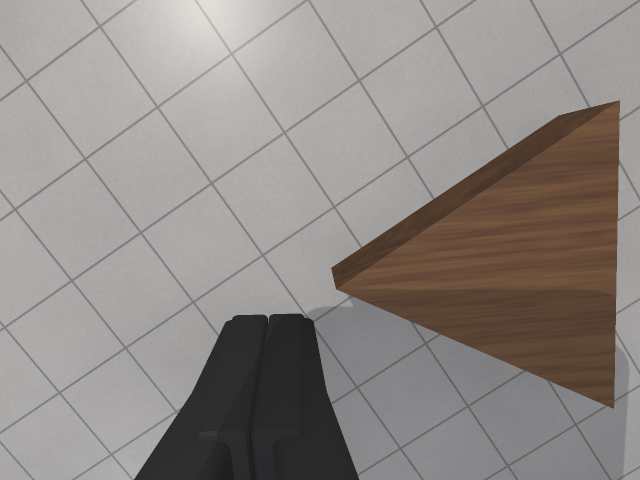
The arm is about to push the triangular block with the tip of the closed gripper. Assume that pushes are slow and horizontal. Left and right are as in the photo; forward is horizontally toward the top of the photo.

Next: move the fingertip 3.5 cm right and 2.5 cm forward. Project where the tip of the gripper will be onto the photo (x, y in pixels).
(426, 250)

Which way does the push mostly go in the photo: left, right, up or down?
right

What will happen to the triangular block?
It slides, and turns clockwise by about 40° (seen from above).
